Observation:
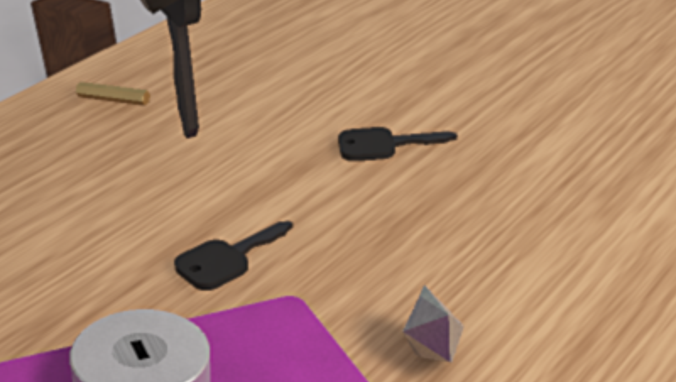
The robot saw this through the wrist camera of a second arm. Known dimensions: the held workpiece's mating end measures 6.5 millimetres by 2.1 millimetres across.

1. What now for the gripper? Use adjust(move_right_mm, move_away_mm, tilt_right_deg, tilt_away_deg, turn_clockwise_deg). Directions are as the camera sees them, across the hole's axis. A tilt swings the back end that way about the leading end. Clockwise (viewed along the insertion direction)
adjust(-12.5, -8.9, 5, 1, 0)
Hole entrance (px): (139,349)
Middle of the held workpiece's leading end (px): (190,135)
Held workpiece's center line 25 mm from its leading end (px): (175,14)
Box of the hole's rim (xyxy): [129, 339, 150, 360]
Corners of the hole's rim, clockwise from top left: (129,342), (140,339), (150,357), (138,360)
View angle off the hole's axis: 51°
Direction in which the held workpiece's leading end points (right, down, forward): [0.11, 0.79, 0.61]
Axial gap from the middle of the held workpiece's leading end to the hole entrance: 47.7 mm
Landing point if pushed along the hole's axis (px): (193,323)
